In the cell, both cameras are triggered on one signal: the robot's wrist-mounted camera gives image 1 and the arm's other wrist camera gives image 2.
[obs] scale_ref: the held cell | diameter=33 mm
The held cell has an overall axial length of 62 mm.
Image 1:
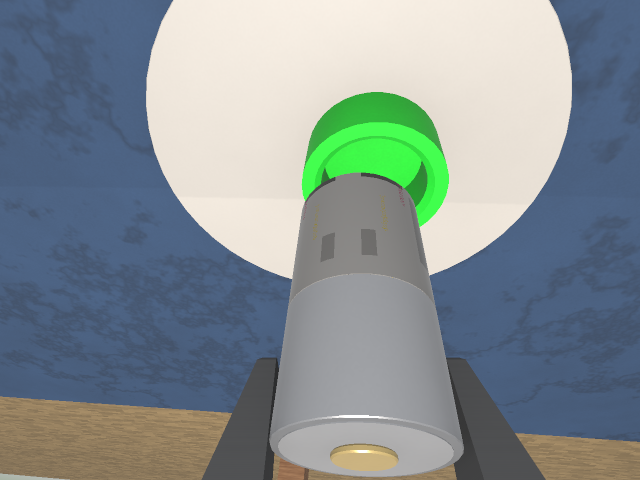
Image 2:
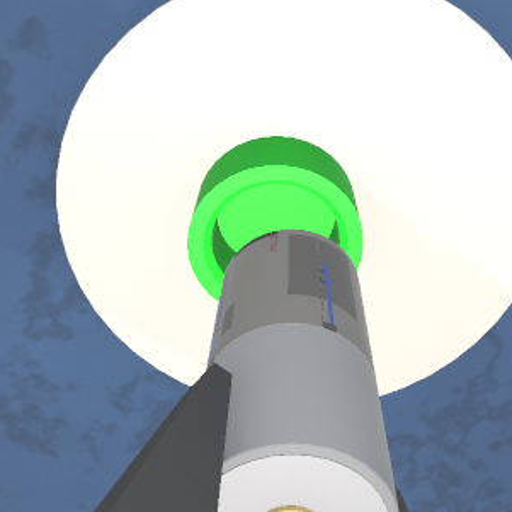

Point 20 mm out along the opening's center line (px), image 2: (275, 292)
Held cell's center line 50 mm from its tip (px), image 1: (362, 390)
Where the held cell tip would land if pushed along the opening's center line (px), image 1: (358, 189)
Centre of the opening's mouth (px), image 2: (276, 245)
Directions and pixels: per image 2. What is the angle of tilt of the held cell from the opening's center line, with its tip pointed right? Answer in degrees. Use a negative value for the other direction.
1
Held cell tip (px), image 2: (291, 289)
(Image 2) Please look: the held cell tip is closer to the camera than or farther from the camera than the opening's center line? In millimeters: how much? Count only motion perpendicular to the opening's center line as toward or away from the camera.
Farther, 3.1 mm
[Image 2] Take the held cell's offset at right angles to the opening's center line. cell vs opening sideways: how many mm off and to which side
3.8 mm, right
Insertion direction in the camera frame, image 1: [0.08, -0.70, 0.71]
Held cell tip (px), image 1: (358, 219)
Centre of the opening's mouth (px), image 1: (373, 189)
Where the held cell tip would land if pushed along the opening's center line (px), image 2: (290, 255)
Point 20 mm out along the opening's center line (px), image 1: (375, 233)
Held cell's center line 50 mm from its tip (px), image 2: (289, 468)
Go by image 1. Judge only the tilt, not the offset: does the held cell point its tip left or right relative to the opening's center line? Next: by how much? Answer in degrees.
Left, 1°
